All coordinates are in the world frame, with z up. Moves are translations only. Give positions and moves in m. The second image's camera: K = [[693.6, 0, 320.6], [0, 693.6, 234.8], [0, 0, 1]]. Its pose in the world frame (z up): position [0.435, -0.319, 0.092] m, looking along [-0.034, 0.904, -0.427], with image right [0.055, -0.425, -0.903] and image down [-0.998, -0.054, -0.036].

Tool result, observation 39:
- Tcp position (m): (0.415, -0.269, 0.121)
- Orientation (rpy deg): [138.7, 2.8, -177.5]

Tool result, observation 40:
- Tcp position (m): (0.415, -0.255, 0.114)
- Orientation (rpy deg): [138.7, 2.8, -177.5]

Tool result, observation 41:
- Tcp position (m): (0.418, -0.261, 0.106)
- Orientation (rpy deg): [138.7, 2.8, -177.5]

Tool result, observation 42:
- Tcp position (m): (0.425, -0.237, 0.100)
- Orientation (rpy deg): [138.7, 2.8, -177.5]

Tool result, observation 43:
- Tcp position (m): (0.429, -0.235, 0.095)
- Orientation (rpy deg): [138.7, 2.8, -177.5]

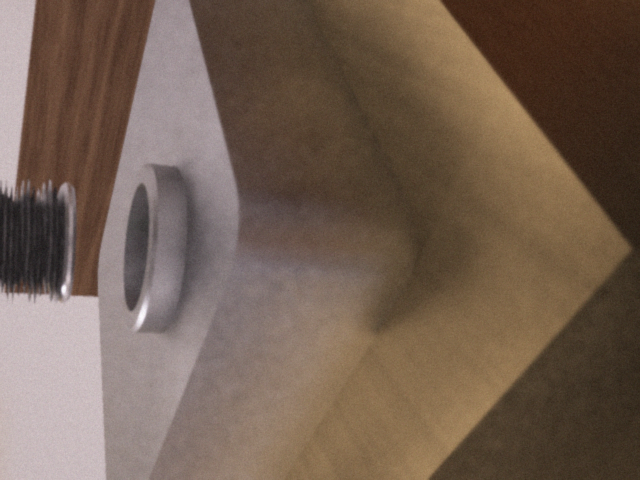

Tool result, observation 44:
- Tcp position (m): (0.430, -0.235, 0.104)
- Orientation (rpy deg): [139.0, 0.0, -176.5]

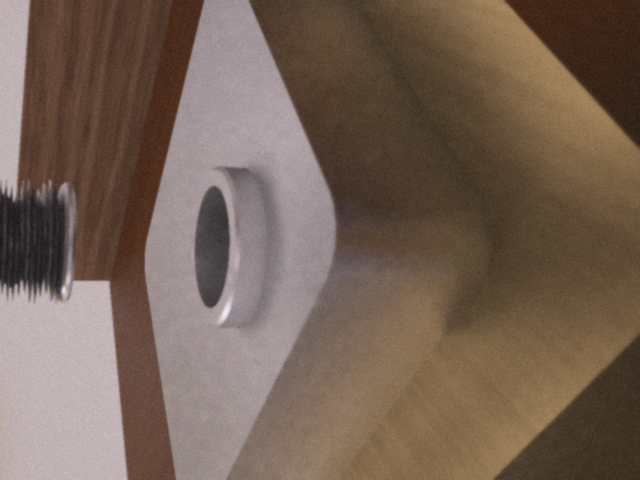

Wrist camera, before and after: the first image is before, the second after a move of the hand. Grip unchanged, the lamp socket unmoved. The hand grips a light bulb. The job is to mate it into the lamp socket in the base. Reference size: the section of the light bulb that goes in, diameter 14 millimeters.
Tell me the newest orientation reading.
[139.0, 0.0, -176.5]

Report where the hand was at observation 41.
(0.418, -0.261, 0.106)
